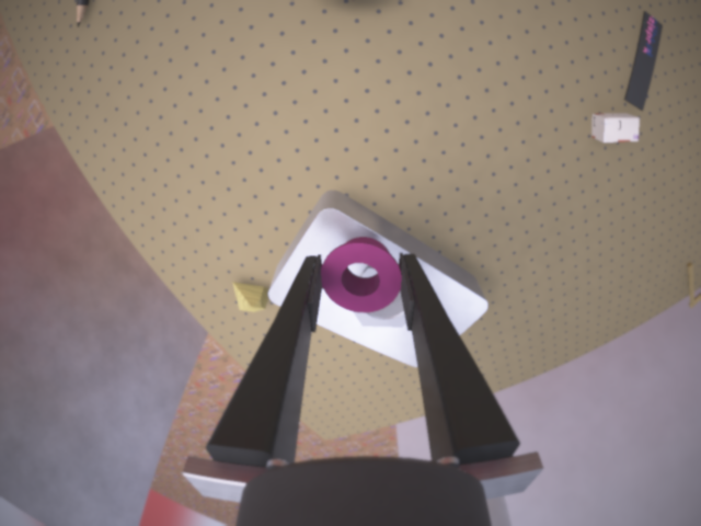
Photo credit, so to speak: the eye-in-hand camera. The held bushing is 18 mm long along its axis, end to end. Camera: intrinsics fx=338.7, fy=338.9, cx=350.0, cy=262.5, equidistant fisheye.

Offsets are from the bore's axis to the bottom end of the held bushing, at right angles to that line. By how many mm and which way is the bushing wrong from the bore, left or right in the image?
10 mm left
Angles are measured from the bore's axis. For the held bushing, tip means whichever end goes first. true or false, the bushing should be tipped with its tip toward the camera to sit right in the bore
true
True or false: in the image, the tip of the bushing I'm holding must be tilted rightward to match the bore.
False
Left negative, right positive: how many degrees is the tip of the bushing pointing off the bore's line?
7°
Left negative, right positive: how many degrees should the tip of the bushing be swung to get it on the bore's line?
-7°
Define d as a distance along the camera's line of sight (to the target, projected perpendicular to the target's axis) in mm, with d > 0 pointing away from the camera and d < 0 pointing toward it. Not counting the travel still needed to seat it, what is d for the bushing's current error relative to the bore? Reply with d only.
-39
